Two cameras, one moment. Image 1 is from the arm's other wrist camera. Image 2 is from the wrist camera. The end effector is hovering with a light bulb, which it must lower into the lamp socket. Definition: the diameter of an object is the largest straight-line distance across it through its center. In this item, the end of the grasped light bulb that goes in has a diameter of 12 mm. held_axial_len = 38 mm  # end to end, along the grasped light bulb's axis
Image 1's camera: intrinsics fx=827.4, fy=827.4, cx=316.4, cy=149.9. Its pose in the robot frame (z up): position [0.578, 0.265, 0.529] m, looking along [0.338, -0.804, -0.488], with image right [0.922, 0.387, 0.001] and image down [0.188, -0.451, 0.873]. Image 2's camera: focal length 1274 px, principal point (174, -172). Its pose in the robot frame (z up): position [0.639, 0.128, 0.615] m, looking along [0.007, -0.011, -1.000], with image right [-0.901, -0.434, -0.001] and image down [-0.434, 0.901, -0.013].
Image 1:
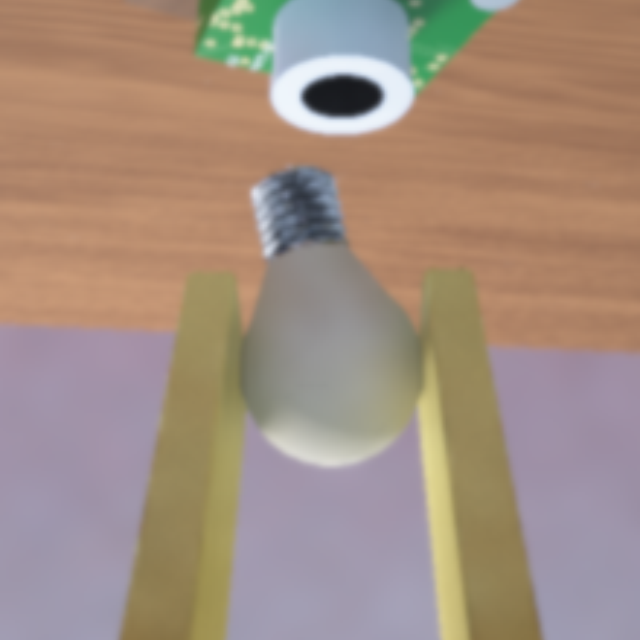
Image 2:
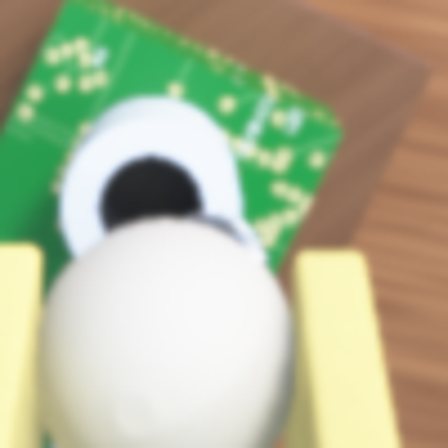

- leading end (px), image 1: (292, 185)
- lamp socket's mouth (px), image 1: (342, 97)
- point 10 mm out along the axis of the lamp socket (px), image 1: (343, 155)
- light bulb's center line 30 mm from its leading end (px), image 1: (337, 396)
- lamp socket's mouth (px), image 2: (151, 207)
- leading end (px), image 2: (215, 265)
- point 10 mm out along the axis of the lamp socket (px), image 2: (149, 233)
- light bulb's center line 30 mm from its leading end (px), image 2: (156, 376)
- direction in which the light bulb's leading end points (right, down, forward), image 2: [0.20, 0.02, 0.98]
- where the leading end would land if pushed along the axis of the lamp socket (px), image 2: (211, 222)
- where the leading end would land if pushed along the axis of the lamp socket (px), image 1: (294, 92)
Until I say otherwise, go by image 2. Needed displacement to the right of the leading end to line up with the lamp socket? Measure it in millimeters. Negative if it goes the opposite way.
-7
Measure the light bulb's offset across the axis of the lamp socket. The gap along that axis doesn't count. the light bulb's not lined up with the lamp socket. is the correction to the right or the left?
to the left
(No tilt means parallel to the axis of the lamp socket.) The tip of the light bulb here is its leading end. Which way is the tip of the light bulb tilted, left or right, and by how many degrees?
Right, 11.4 degrees
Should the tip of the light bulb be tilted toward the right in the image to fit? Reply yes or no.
no
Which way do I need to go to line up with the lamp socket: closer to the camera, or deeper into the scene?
Closer to the camera.
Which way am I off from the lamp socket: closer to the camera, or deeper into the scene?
Deeper into the scene.
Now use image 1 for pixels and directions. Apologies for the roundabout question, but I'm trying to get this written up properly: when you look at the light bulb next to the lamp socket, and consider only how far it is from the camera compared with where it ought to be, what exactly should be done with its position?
Move it farther from the camera
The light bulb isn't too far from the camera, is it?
No, it isn't.
